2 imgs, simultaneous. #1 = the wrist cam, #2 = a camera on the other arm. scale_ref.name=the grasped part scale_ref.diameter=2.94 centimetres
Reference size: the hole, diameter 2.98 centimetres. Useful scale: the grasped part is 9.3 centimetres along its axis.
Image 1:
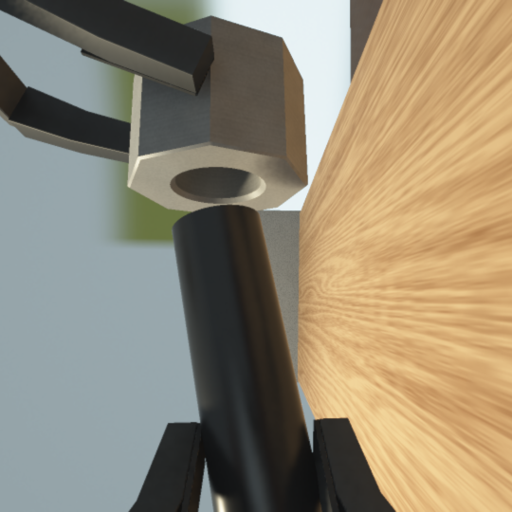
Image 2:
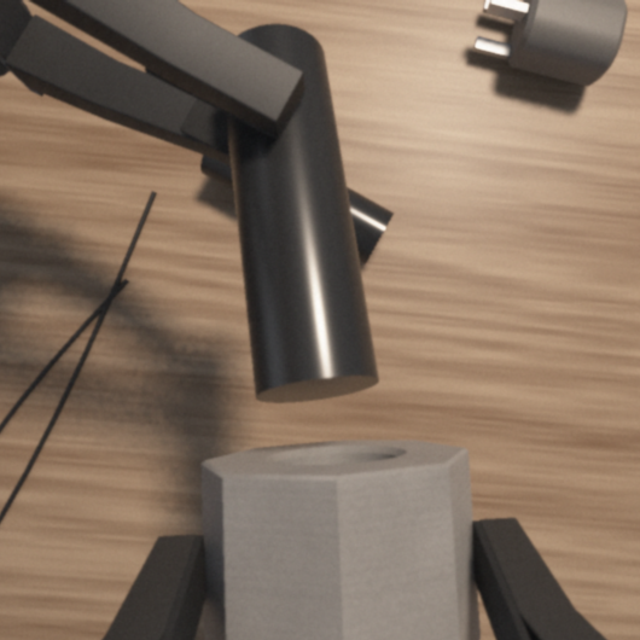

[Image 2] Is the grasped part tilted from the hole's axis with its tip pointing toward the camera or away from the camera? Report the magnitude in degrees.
Toward, 11 degrees

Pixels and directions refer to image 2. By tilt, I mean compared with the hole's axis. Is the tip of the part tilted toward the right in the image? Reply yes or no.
yes

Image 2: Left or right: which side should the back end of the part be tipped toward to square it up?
Right
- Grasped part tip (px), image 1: (216, 225)
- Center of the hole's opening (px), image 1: (218, 187)
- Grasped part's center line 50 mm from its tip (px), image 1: (245, 378)
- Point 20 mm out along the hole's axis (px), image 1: (218, 242)
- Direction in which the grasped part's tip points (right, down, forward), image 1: [-0.21, -0.92, 0.33]
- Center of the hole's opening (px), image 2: (335, 454)
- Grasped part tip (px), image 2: (318, 390)
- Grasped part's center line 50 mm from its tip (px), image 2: (292, 201)
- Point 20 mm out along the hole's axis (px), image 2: (332, 368)
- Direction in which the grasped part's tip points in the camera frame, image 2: [0.15, 0.95, -0.28]
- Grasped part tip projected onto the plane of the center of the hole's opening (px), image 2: (320, 455)
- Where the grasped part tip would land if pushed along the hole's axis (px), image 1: (217, 183)

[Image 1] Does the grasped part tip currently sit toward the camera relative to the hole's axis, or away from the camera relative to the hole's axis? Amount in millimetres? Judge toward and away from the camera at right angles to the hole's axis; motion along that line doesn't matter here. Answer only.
Toward, 4 mm

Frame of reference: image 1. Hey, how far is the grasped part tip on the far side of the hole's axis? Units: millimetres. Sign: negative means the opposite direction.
-4
